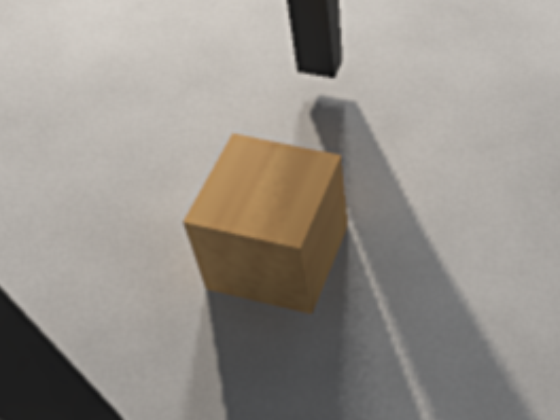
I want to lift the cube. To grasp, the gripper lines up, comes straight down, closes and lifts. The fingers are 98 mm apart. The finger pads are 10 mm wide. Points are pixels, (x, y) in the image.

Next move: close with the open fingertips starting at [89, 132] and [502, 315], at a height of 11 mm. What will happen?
It's held firmly, and lifts cleanly.
